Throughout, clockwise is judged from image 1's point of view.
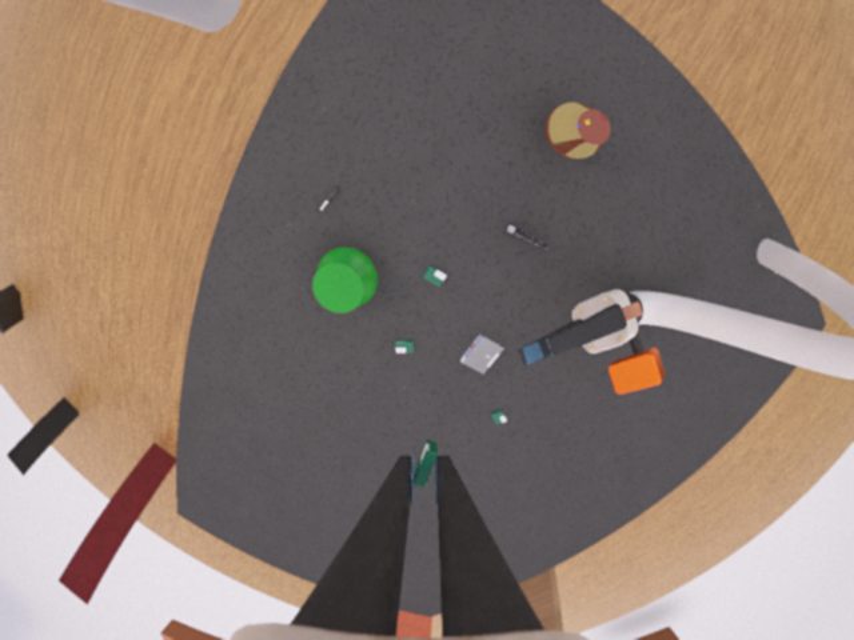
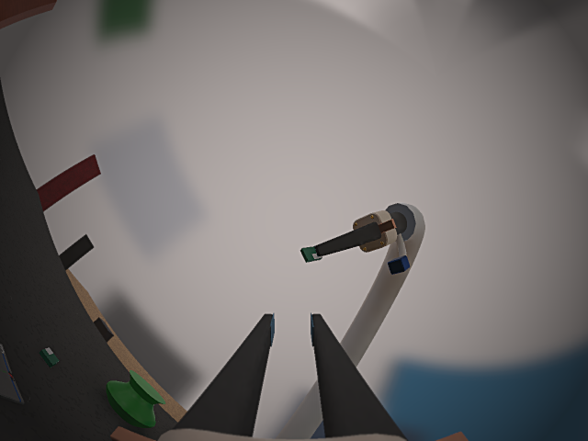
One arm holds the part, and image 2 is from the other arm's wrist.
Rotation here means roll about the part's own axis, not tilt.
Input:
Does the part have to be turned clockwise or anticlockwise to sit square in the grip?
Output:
anticlockwise
